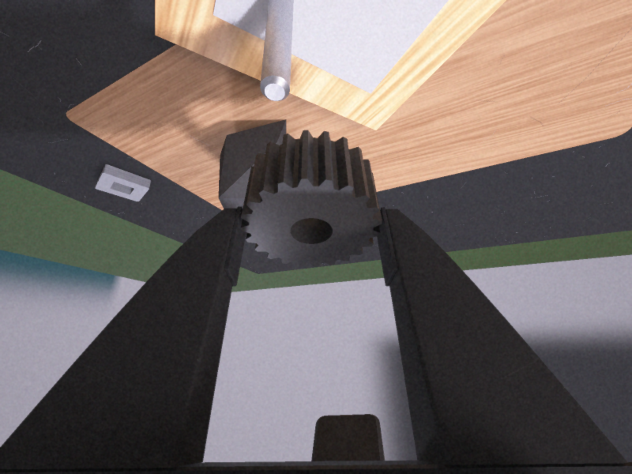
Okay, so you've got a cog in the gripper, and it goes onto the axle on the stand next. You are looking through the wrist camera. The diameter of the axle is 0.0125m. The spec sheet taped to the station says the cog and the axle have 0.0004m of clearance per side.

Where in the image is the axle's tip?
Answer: [274, 92]
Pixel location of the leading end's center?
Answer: [311, 184]
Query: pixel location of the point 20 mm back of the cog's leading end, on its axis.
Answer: [311, 228]
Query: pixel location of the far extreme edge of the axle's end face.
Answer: [275, 100]
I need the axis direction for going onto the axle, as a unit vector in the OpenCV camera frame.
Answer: [0.00, -0.93, 0.37]
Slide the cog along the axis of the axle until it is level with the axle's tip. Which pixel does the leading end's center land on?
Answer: [311, 92]
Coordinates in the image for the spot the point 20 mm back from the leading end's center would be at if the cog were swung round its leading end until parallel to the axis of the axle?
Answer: [311, 235]
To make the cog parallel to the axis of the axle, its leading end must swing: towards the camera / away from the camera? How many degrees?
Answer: Towards, 14.5°
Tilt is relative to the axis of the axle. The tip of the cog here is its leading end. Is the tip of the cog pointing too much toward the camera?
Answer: No
